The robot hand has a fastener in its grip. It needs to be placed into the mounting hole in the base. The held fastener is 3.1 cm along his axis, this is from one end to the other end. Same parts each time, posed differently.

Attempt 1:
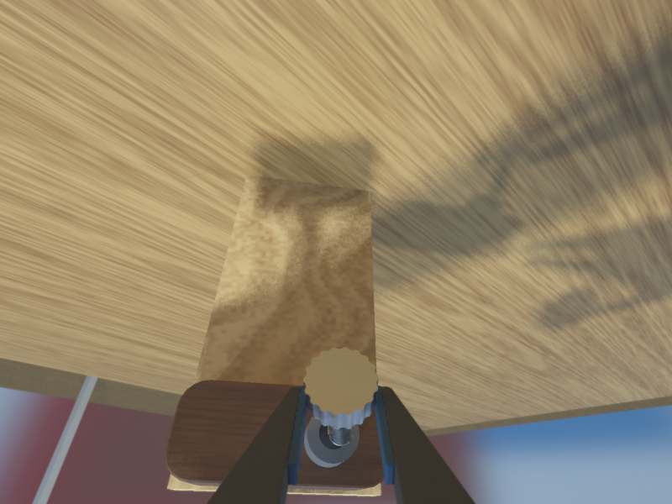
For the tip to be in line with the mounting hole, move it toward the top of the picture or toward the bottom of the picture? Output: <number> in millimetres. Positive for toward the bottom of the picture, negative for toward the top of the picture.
-0.3

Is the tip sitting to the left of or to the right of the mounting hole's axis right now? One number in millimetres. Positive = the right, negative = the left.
2.1

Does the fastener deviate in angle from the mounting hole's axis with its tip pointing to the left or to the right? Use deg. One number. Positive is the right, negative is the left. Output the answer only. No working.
8.9

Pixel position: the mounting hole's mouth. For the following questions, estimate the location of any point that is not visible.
(333, 433)

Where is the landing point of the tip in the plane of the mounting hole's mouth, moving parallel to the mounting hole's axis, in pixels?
(340, 434)

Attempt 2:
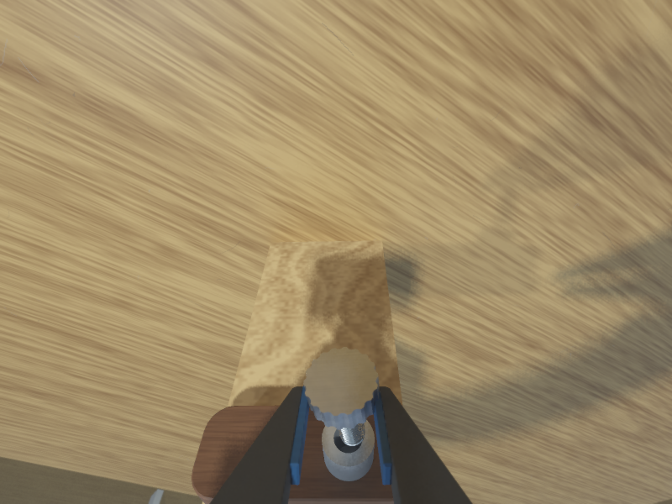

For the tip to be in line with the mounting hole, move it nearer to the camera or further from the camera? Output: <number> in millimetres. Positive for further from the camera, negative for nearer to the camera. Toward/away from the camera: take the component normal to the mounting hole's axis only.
0.1

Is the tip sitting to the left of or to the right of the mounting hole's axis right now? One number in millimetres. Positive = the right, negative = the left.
1.5

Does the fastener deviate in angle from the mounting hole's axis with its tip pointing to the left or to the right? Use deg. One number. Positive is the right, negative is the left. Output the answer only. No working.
5.2

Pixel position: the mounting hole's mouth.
(348, 437)

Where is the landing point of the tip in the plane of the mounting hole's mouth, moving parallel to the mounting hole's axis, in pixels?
(352, 437)

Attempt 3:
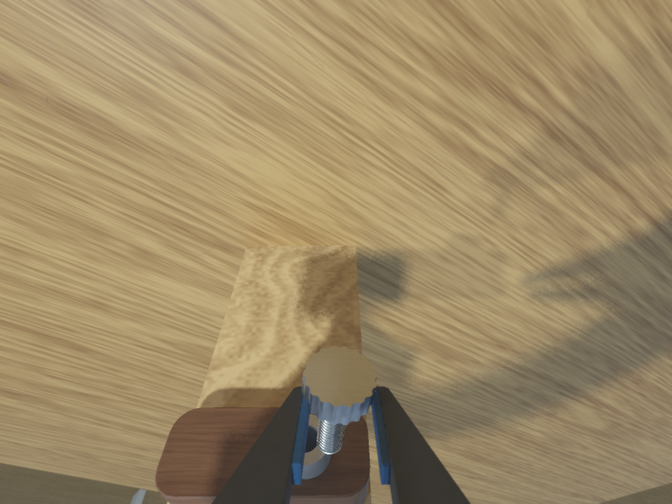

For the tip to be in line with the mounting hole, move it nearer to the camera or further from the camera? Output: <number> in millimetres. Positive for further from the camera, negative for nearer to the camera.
6.8

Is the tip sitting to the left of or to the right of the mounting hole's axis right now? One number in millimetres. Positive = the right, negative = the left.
7.4

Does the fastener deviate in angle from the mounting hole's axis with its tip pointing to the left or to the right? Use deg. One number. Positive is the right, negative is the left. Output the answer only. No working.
-7.4

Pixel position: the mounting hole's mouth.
(305, 438)

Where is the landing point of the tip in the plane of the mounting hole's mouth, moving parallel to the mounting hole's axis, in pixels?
(330, 456)

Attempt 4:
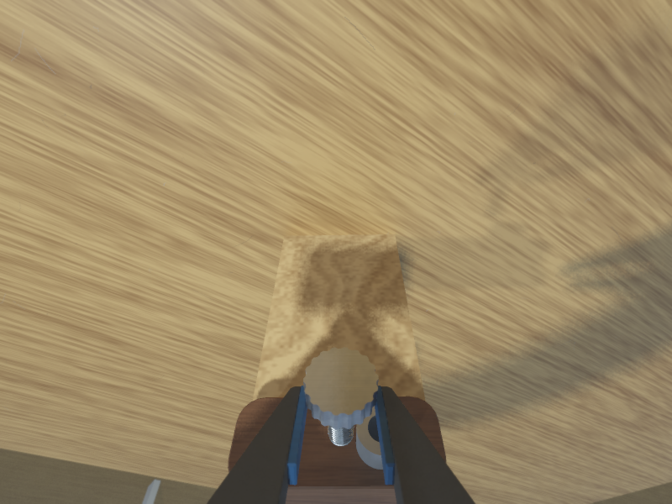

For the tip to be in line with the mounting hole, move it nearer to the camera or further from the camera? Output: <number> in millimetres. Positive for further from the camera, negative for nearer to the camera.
4.7

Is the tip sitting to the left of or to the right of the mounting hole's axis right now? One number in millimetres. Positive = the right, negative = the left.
-12.8

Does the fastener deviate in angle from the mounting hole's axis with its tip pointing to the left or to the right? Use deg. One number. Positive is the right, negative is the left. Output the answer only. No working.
-0.9

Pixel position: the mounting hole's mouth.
(381, 427)

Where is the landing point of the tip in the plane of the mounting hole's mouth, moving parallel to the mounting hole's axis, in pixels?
(341, 439)

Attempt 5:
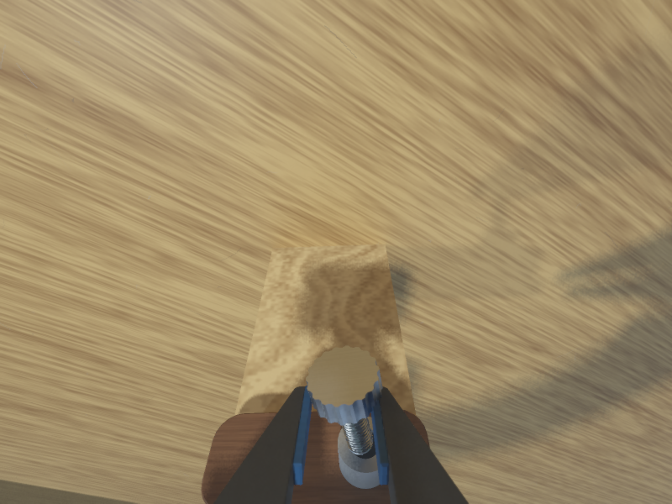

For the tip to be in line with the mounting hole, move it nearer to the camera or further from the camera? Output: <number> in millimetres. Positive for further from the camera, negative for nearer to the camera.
0.4

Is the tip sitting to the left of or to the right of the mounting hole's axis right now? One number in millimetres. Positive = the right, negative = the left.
-1.3

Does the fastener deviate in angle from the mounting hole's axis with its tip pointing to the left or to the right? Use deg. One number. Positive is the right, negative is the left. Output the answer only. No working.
8.8

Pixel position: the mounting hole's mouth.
(364, 442)

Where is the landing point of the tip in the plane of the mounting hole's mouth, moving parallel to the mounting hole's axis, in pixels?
(360, 443)

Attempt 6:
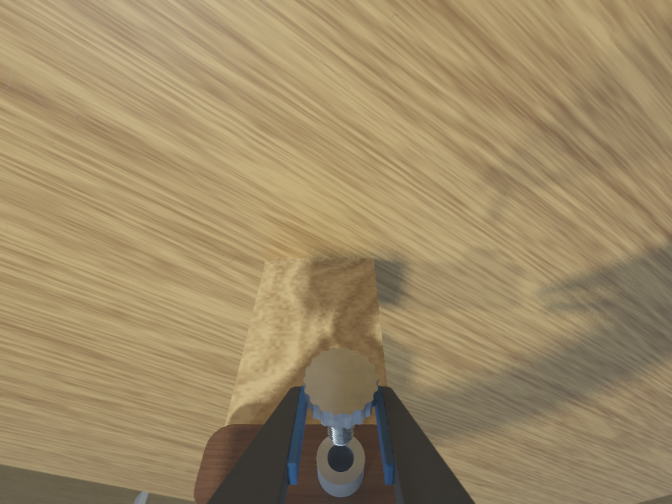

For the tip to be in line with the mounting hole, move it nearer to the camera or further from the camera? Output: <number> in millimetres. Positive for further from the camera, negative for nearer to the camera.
0.0

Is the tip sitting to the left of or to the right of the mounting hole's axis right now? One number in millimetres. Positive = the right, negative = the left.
0.1

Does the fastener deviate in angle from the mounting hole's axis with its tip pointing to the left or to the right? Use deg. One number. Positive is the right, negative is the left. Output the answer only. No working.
0.0

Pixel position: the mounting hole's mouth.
(340, 457)

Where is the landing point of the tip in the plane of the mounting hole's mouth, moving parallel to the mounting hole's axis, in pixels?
(340, 457)

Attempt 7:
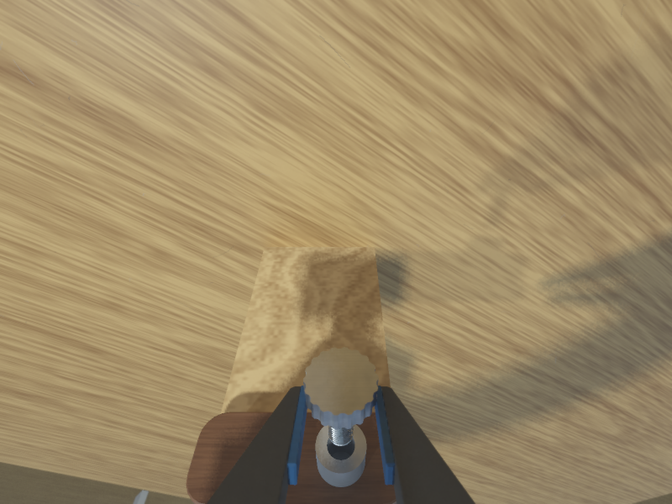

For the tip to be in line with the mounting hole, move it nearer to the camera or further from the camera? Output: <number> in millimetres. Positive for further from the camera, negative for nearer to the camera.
0.0

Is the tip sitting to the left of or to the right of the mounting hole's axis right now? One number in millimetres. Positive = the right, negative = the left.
0.0

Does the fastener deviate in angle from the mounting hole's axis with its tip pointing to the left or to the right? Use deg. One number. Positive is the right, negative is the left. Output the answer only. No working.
0.0

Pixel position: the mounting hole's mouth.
(340, 444)

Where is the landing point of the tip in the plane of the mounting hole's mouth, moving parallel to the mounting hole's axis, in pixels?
(340, 444)

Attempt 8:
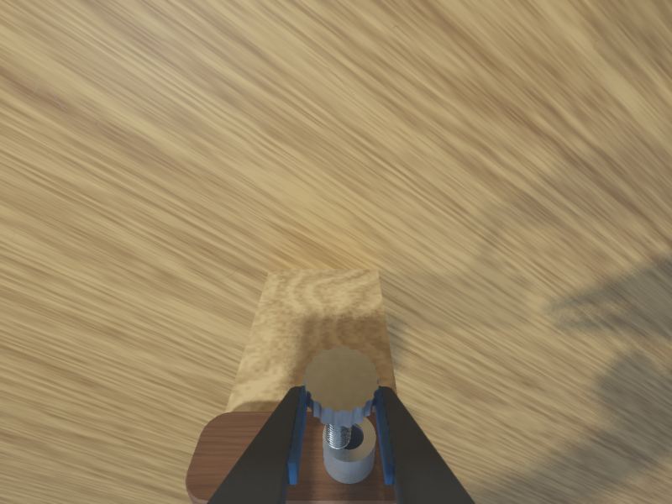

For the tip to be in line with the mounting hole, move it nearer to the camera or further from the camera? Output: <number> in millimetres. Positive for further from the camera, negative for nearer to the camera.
1.3

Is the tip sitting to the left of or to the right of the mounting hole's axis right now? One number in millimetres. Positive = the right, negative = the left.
-3.5

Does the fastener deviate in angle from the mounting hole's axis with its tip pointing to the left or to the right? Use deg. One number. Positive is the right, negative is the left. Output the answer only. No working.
-2.2

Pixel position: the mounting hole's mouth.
(349, 435)

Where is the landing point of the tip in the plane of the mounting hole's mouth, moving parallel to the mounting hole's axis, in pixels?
(337, 439)
